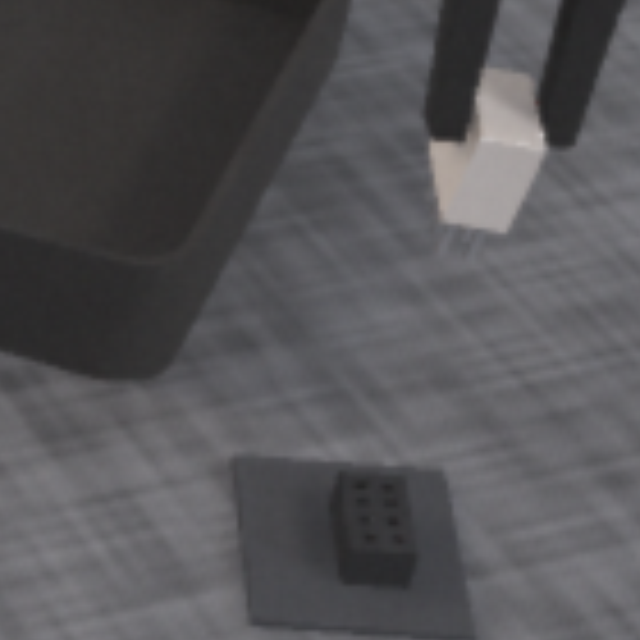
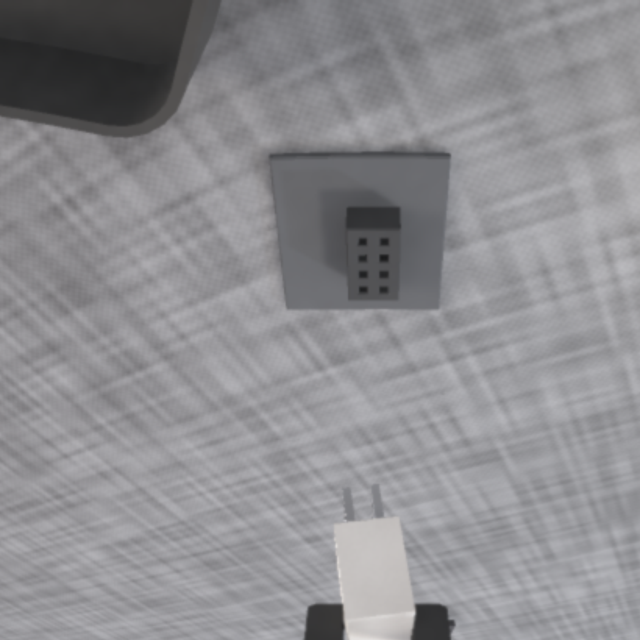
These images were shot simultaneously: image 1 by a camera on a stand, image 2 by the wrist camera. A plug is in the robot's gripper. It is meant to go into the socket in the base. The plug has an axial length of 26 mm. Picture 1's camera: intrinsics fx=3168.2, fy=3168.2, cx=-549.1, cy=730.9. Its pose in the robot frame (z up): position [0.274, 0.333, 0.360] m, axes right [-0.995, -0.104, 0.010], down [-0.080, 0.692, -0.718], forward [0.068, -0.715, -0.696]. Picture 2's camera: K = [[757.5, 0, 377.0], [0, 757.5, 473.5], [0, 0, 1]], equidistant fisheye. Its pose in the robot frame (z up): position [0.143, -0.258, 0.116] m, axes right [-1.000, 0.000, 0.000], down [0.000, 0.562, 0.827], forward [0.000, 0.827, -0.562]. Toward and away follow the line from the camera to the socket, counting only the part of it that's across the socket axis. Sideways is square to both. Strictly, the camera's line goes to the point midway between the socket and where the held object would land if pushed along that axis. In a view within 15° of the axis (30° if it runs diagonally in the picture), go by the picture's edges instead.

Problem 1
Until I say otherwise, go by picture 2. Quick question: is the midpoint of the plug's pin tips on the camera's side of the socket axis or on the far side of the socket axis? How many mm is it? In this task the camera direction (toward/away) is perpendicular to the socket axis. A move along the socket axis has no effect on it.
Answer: Far side, 2.4 mm
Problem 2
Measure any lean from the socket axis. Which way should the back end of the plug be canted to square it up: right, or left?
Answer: It should be canted left.
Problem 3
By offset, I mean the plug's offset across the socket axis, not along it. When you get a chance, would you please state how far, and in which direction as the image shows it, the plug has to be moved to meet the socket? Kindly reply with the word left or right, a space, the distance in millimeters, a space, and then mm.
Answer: right 2.0 mm
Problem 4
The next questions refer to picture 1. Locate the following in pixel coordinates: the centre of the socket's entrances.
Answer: [378, 510]
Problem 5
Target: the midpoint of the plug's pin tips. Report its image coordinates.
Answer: [449, 227]
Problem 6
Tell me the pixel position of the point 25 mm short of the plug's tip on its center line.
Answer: [504, 109]
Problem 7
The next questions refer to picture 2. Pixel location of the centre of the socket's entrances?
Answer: [373, 267]
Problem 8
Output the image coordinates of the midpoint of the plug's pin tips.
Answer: [361, 508]
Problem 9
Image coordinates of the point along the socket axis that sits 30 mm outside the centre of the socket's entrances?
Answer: [372, 358]
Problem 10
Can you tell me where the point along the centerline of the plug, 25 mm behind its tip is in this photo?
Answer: [379, 634]
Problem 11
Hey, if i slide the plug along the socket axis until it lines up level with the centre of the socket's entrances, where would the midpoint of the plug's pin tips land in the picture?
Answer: [364, 274]
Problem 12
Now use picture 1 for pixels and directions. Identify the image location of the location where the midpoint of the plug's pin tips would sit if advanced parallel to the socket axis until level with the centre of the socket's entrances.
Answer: [368, 518]
